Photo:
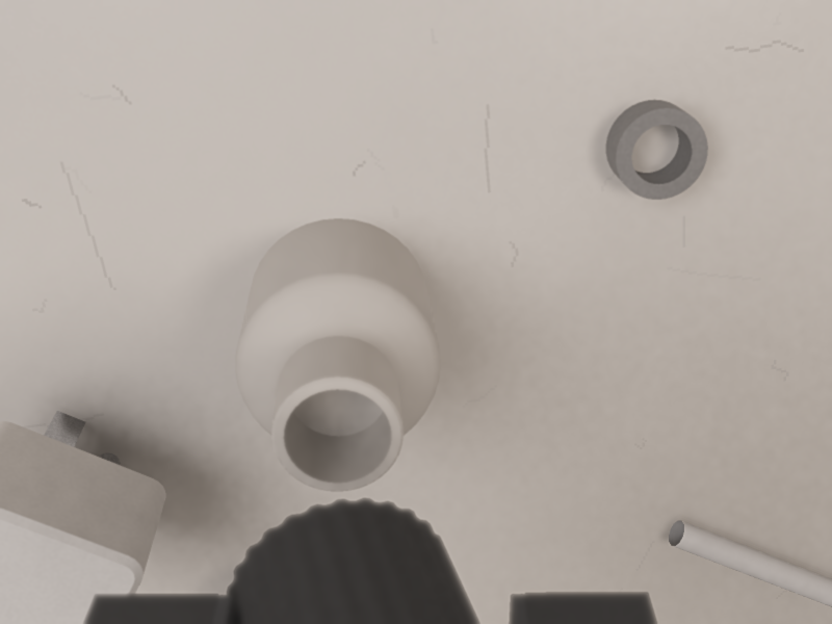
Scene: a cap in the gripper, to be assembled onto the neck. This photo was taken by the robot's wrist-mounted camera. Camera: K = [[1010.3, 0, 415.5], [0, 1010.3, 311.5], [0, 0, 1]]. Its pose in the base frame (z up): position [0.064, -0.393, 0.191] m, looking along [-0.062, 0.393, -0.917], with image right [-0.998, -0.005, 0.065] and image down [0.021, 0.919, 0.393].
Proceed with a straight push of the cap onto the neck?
No. Swing the cap's back end 12° left and 3° closer to the camera, pivoting on its leading end. Move the cap 3.0 mm farther from the camera. Then push it straight on.
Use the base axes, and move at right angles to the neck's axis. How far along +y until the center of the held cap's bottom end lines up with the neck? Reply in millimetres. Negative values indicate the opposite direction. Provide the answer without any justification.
+3.0
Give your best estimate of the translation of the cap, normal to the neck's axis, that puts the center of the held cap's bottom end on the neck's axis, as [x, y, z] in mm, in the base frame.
[0.6, 3.0, 0.0]
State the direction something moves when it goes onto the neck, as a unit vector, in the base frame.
[0.00, 0.00, -1.00]
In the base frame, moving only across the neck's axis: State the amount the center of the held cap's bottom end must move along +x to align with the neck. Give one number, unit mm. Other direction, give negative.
+0.6
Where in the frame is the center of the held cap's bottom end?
[340, 591]
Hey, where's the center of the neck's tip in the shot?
[337, 437]
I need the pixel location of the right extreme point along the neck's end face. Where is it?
[400, 437]
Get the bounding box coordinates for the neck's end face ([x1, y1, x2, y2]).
[274, 381, 400, 490]
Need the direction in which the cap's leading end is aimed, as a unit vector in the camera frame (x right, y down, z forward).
[-0.27, -0.44, 0.86]
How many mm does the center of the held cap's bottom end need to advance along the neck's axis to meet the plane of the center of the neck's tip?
40.9 mm
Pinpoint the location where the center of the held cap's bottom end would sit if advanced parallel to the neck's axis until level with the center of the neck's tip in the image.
[341, 420]
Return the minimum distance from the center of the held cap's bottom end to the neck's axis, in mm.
3.1 mm
